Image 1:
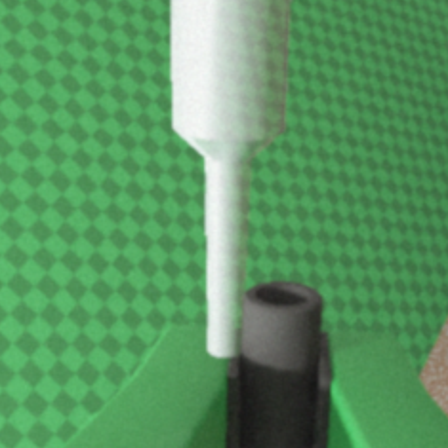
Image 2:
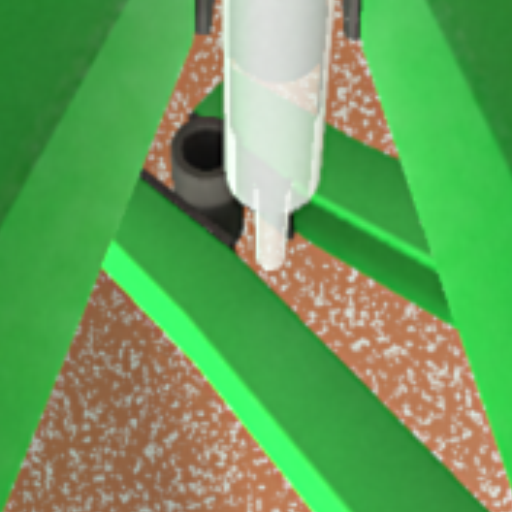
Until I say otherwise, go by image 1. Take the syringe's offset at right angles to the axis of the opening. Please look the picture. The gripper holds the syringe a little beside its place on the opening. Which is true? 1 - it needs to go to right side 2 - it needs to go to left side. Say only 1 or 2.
1
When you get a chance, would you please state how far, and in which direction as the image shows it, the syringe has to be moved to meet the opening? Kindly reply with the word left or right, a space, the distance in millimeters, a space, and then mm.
right 6.6 mm
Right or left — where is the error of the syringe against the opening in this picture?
Left
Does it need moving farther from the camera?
Yes.
